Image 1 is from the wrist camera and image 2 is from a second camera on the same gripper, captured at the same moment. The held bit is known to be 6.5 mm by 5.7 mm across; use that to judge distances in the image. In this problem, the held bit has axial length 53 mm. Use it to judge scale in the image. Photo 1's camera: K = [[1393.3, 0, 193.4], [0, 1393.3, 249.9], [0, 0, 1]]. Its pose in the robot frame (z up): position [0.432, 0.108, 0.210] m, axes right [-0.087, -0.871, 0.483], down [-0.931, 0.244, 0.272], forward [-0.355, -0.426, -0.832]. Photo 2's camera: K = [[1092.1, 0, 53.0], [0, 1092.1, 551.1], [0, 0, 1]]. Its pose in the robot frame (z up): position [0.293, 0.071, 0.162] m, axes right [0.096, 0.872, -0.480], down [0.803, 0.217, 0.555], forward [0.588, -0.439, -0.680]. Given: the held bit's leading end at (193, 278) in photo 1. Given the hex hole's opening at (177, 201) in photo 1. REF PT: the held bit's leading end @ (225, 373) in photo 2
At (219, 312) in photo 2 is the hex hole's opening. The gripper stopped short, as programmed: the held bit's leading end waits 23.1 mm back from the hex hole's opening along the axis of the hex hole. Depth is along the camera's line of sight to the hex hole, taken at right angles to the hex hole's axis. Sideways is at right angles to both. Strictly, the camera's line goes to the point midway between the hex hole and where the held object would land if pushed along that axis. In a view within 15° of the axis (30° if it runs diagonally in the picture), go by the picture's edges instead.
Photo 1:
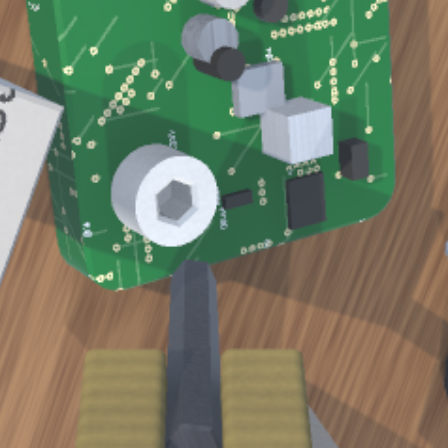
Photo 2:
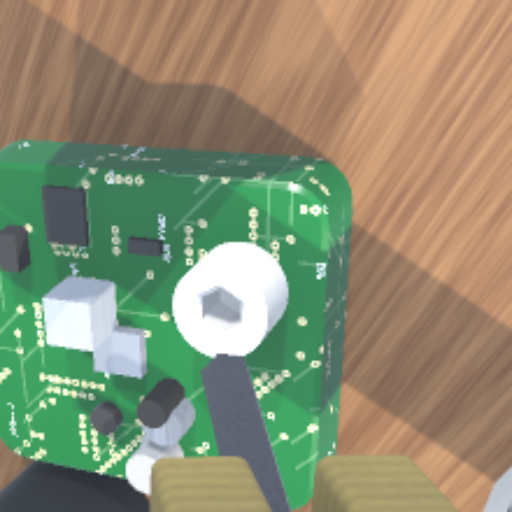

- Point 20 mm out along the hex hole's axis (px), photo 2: (163, 373)
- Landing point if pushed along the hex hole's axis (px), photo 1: (122, 235)
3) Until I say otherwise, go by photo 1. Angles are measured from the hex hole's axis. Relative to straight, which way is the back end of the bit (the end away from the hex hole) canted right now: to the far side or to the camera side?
Camera side
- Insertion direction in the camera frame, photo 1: [-0.48, -0.27, 0.83]
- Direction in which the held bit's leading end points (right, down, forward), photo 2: [0.00, -0.61, 0.79]
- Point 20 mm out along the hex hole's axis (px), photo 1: (241, 234)
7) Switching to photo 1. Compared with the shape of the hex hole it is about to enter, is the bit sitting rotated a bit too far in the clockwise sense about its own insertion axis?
No
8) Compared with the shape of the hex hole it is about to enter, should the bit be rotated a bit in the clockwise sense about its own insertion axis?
Yes
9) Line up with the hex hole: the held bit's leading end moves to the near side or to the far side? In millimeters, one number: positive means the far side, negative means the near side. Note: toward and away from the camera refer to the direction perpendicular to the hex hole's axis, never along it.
5.8
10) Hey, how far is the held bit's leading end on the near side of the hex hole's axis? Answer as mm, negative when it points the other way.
5.8
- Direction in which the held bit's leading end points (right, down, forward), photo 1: [0.00, -0.33, 0.94]
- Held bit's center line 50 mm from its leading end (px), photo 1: (193, 438)
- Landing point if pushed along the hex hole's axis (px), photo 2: (286, 300)
